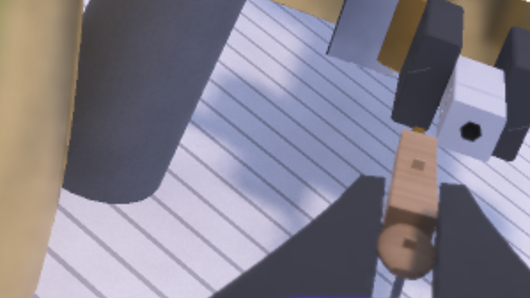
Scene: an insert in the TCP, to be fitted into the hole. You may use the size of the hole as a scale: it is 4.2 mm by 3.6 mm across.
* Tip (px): (417, 134)
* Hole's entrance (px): (470, 131)
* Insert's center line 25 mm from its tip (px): (413, 180)
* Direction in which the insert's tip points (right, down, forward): [0.05, -0.28, 0.96]
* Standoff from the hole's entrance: 5 mm
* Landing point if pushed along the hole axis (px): (419, 122)
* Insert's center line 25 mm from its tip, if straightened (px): (408, 203)
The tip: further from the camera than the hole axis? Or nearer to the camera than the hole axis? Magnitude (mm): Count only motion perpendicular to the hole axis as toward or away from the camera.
1 mm nearer
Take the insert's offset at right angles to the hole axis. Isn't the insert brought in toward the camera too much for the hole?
Yes
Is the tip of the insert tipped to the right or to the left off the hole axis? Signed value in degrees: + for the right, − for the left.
-1
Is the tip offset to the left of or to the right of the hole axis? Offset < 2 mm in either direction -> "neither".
Left
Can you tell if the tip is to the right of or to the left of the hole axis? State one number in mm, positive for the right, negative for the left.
-10
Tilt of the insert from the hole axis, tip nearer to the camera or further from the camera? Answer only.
Further
